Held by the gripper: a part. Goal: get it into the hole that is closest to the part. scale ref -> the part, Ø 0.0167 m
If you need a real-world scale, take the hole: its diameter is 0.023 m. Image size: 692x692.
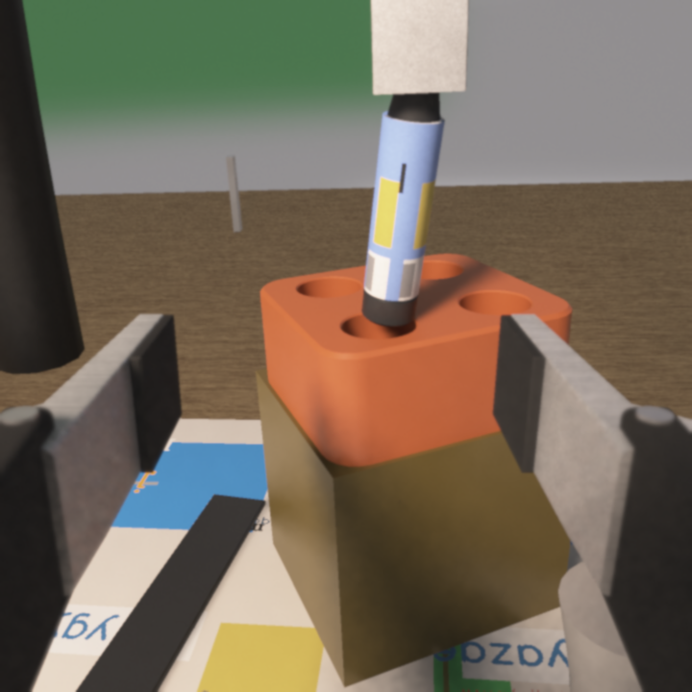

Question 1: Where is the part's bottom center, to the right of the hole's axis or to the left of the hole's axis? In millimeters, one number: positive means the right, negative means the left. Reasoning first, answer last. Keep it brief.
Bottom at (387, 315), hole at (378, 324)
Gap along the axis ≈ 1.4 mm
Pushed straight in, it lands at (387, 319)
Its miss has a component of 9.1 px to the right
Scale that way ≈ 3.25 px/mm
Offset = 9.1 / 3.25 = 2.8 mm
Final answer: 2.8
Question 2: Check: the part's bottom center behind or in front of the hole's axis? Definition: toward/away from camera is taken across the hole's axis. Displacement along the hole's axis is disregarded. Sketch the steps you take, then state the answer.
Bottom at (387, 315), hole at (378, 324)
Gap along the axis ≈ 1.4 mm
Pushed straight in, it lands at (387, 319)
Its miss has a component of 4.2 px away from the viewer
Scale that way ≈ 1.18 px/mm
Offset = 4.2 / 1.18 = 3.6 mm
Final answer: behind
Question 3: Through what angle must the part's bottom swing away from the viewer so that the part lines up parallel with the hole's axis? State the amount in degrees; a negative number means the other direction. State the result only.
-6
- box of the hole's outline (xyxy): [341, 311, 416, 338]
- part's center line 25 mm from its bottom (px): (397, 239)
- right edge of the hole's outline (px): (416, 323)
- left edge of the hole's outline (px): (341, 325)
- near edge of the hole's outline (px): (378, 338)
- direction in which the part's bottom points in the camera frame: [-0.08, 0.86, 0.50]
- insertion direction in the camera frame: [0.04, 0.92, 0.40]
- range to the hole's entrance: 21.3 cm
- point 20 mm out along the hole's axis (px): (377, 261)
